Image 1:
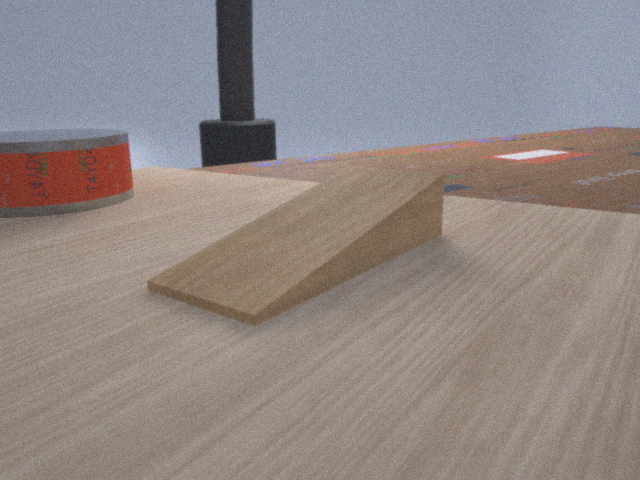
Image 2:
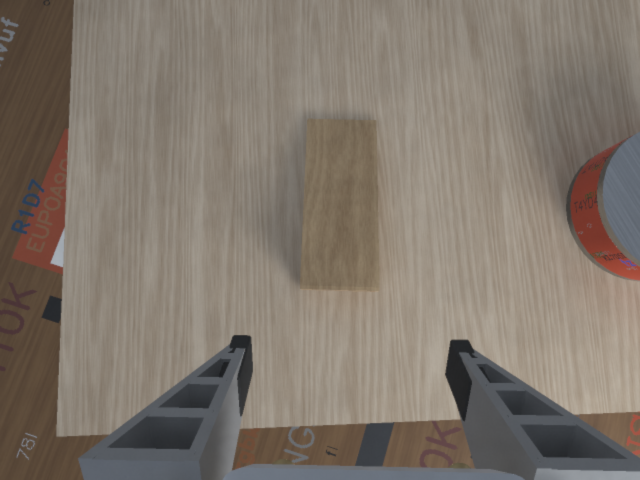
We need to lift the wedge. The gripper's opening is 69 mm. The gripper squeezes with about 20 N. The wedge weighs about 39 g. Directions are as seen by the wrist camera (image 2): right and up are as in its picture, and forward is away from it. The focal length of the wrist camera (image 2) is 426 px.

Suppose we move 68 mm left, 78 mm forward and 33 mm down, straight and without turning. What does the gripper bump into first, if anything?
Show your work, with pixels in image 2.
Path of the gripper's tip: [349, 355] to [212, 377]
Height above the table: 104 mm to 23 mm
Nothing is in the way.
Answer: Nothing
